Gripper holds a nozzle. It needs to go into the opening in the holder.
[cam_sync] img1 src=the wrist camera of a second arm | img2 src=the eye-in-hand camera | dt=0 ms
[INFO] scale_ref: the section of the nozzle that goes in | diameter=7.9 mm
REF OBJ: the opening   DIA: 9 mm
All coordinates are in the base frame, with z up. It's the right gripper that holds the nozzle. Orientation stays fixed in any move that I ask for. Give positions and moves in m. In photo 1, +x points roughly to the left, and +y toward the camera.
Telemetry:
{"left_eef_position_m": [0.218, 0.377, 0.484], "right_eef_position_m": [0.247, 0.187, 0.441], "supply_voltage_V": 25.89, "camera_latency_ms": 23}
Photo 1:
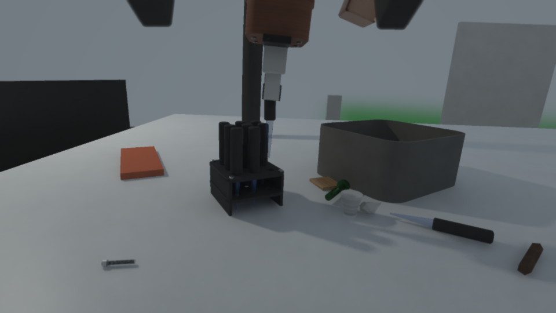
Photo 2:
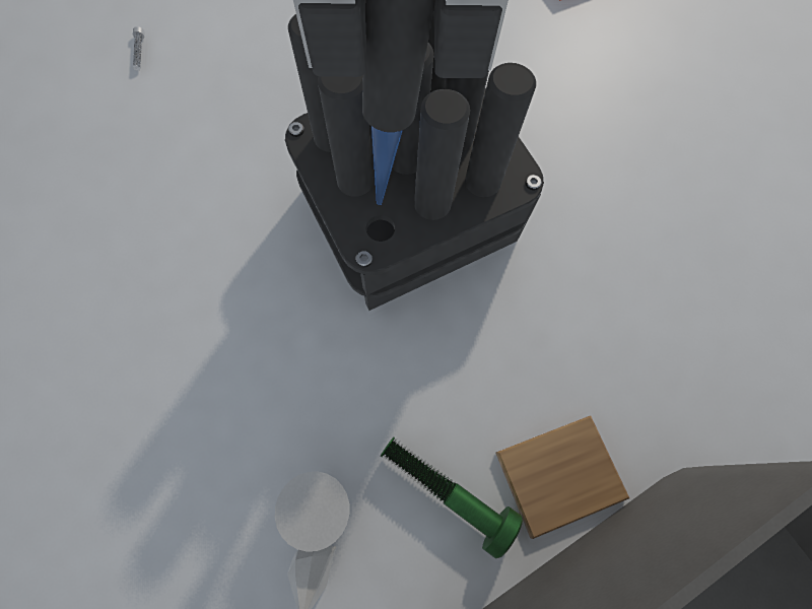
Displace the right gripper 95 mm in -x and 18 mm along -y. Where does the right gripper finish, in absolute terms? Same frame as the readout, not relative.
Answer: [0.152, 0.169, 0.441]
